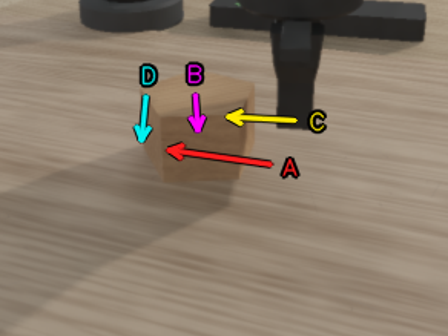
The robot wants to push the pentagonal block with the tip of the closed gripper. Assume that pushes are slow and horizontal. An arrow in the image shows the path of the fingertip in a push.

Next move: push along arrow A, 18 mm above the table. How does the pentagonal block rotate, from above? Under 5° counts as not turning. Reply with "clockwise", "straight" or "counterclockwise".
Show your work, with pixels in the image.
The push goes from (270, 164) to (169, 150).
In the image, it goes mostly left.
The center of mass is at (198, 124).
The push's line passes below the center of mass.
Pushing left, below the center of mass, turns it clockwise.
Answer: clockwise
